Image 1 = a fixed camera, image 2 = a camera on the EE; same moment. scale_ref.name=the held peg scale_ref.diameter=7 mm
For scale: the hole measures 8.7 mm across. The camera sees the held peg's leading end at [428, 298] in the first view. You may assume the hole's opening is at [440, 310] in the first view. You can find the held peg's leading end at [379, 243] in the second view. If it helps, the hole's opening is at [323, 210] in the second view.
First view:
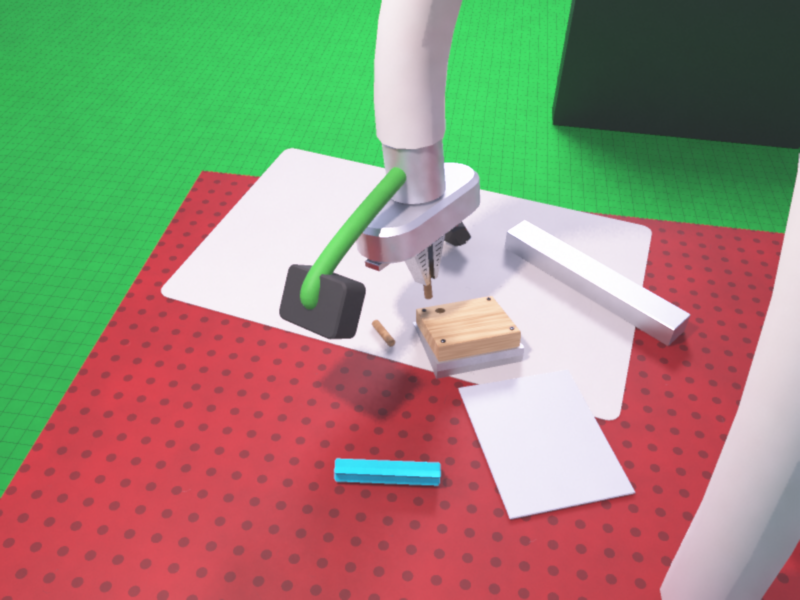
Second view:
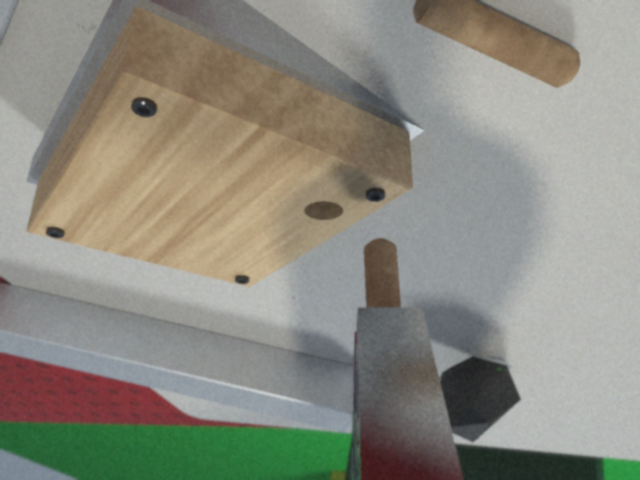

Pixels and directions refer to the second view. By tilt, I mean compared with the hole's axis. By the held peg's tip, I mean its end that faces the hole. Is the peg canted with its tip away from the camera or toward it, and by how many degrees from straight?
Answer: Tip away from the camera, 6°
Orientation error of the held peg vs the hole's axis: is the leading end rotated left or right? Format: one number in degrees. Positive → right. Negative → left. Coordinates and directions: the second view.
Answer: -1
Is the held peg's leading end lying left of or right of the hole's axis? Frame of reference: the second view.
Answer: right
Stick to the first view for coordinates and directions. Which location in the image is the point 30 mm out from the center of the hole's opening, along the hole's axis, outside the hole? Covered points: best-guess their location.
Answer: [440, 278]
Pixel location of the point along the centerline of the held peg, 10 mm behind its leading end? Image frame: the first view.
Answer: [427, 288]
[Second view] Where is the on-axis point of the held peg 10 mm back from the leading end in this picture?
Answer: [382, 285]
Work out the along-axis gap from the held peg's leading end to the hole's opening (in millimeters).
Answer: 8 mm
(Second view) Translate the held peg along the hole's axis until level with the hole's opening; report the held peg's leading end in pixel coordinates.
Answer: [378, 211]
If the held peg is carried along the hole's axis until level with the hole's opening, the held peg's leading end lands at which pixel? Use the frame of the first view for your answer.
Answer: [428, 306]
